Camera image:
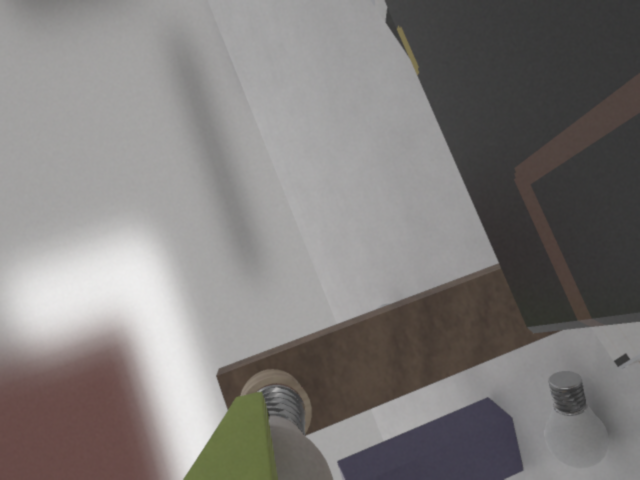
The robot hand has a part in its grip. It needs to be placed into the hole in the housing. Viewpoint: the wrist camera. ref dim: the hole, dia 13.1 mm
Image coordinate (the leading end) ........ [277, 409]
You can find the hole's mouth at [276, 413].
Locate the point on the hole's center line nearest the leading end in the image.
[279, 422]
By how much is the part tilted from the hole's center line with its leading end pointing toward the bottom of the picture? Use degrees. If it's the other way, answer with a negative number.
-21
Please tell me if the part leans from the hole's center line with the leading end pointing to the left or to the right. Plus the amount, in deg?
Right, 8°
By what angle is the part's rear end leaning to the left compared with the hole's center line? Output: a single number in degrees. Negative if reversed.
+8
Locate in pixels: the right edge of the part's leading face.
[305, 411]
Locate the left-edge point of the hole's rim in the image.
[246, 414]
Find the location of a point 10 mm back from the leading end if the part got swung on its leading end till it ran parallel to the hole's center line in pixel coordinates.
[280, 419]
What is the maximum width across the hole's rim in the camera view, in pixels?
61 px
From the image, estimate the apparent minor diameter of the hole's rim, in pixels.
58 px
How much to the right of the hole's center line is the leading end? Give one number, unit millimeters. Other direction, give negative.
-0.5
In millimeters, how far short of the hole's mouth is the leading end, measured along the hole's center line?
Can't tell exactly from nearly end-on: roughly 0 to 14 mm. A look from the side would help.
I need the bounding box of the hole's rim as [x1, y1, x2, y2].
[246, 383, 305, 444]
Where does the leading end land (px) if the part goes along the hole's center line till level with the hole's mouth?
[273, 401]
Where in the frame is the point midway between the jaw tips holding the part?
[277, 475]
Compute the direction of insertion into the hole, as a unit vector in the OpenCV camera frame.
[-0.15, 0.12, 0.98]
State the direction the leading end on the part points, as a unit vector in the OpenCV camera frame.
[0.00, -0.24, 0.97]
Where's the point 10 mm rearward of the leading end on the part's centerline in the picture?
[272, 439]
